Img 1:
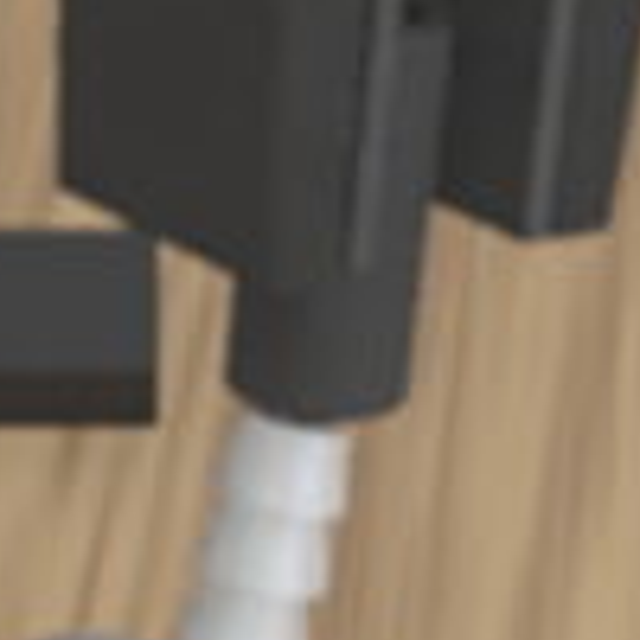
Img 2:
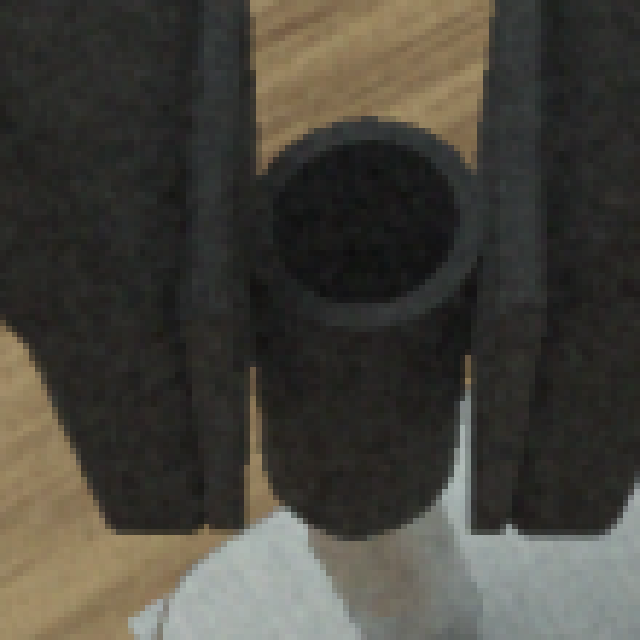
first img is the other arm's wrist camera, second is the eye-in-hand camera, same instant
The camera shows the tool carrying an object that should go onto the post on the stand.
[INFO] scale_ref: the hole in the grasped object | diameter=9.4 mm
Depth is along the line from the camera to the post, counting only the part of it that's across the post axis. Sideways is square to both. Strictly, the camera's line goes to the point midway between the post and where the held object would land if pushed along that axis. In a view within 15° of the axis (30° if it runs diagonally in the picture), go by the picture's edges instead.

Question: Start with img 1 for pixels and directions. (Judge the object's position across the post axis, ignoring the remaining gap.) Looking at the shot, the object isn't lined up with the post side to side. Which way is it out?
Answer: Right
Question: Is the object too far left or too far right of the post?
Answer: right
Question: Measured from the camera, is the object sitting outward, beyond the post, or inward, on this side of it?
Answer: Inward
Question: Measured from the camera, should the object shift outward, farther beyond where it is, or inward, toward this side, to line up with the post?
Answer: Outward
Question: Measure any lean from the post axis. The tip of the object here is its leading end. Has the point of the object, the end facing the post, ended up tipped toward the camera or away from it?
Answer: Away from it
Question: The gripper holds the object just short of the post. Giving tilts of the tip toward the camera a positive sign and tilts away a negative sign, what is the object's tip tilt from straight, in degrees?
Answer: -10°
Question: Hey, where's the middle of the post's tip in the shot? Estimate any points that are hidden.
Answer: [295, 417]
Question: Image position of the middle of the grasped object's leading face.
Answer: [314, 389]
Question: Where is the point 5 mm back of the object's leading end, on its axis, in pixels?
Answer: [322, 316]
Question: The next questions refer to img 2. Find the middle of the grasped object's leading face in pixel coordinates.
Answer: [358, 449]
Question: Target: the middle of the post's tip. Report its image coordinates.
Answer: [359, 489]
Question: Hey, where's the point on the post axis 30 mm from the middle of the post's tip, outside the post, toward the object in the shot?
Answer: [243, 253]
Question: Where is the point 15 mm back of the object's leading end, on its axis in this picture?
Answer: [361, 326]
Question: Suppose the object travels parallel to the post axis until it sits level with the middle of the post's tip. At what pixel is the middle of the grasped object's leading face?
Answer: [365, 465]
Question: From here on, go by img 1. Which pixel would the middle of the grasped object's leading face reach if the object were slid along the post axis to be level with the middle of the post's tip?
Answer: [306, 424]
